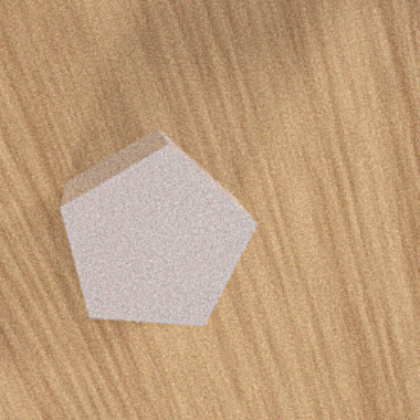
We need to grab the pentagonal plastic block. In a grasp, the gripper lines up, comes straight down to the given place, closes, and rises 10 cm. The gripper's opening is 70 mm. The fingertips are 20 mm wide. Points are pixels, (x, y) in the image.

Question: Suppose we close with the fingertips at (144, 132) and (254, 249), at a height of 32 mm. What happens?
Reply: It's held firmly, and lifts cleanly.
